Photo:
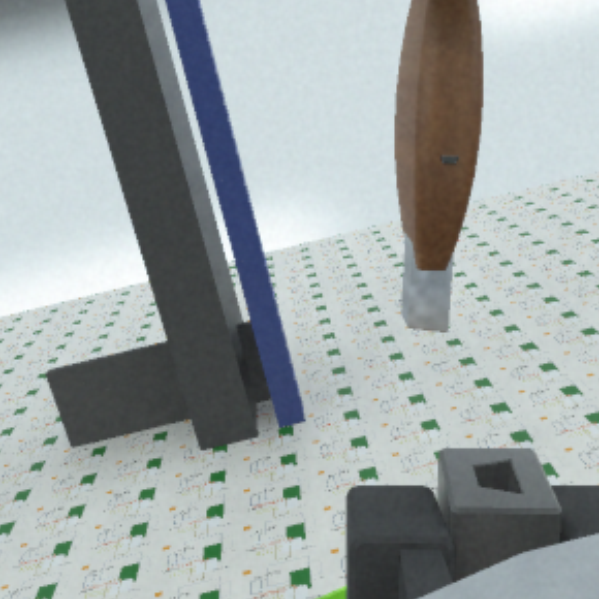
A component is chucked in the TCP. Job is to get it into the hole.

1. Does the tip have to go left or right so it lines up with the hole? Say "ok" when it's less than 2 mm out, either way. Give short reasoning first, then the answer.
Tip at (422, 322), hole at (496, 475)
Gap along the axis ≈ 17.5 mm
Pushed straight in, it lands at (417, 508)
Its miss has a component of 77.7 px left
Scale that way ≈ 10.84 px/mm
Offset = 77.7 / 10.84 = 7.2 mm
Answer: right
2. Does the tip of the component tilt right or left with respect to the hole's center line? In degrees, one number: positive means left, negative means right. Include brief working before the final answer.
Tip at (422, 322)
20 mm back along its center line: (438, 71)
If it were straight, that would be at (430, 71)
The difference has a component of 7.9 px right
At about 13.1 px/mm, that's 7.9 / 13.1 = 0.6 mm
Its back end leans asin(0.6 / 20) = 2° that way, so its tip points left
Answer: 2
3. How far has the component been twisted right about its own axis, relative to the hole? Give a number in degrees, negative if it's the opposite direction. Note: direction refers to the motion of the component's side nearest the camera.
5
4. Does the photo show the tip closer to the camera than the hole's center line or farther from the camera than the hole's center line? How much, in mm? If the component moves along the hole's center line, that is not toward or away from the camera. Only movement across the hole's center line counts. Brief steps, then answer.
Tip at (422, 322), hole at (496, 475)
Gap along the axis ≈ 17.5 mm
Pushed straight in, it lands at (417, 508)
Its miss has a component of 37.9 px closer to the camera
Scale that way ≈ 4.89 px/mm
Offset = 37.9 / 4.89 = 7.8 mm
Answer: 7.8 mm closer
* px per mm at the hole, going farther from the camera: 4.5
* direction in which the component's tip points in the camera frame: [-0.03, 0.95, 0.32]
